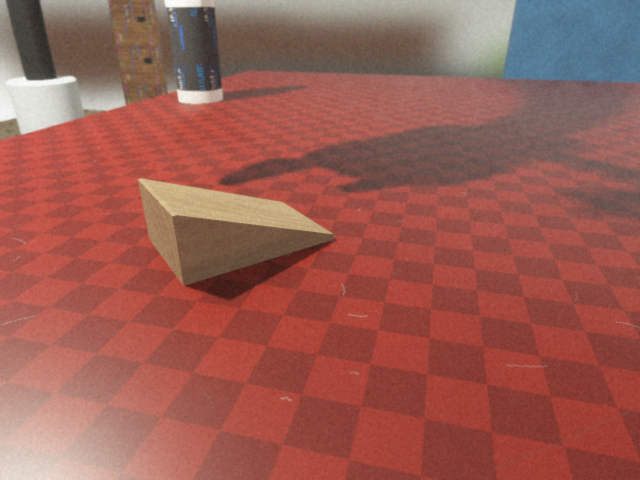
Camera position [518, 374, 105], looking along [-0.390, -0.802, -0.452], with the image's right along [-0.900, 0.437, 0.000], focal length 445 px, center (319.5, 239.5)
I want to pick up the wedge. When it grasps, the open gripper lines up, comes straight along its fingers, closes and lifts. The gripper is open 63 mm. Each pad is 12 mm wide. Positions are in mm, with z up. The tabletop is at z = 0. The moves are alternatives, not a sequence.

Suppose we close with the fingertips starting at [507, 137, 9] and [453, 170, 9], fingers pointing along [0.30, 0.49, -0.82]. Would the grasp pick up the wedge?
No.

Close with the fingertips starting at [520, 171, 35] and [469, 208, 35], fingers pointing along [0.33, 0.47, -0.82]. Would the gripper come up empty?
Yes.
